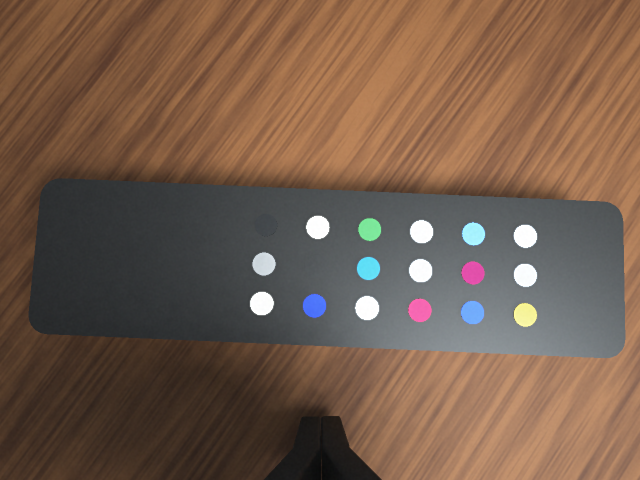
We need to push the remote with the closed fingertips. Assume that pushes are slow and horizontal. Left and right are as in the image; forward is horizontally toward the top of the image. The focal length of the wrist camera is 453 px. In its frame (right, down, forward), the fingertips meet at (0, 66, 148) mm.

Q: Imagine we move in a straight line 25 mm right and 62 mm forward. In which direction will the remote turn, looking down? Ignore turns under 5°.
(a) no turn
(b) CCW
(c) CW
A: b

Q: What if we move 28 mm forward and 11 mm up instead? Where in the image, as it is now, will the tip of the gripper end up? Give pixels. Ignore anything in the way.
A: (321, 359)
